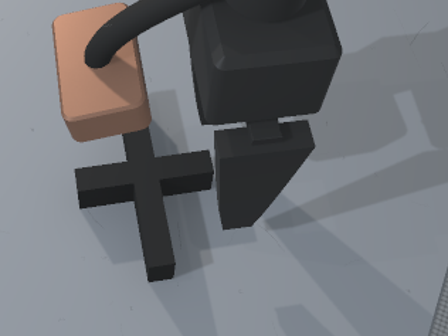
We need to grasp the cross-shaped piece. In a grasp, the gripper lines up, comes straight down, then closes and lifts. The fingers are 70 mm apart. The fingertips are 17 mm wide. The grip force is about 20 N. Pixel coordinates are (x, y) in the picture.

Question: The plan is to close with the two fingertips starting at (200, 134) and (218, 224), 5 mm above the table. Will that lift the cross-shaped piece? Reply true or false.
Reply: true
